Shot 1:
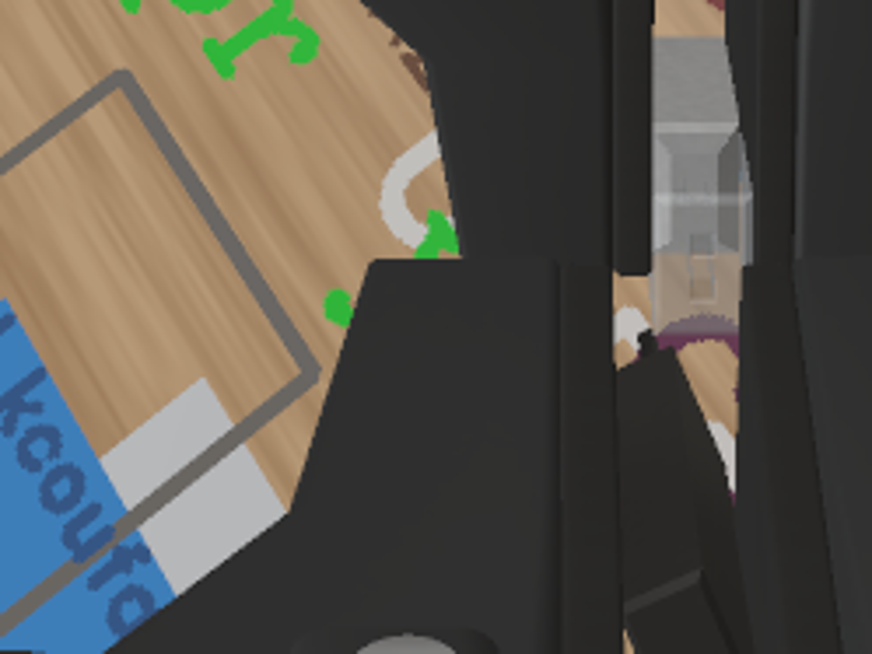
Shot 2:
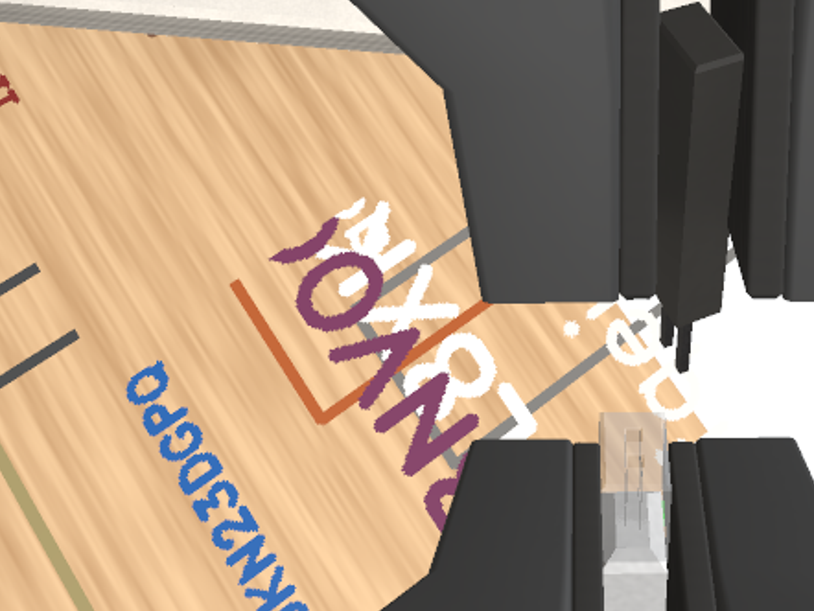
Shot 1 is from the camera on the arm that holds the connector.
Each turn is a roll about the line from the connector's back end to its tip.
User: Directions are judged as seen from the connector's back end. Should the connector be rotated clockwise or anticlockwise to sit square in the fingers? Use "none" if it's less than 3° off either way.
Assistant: clockwise
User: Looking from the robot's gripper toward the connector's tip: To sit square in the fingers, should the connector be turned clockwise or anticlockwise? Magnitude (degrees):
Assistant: 23.6° clockwise
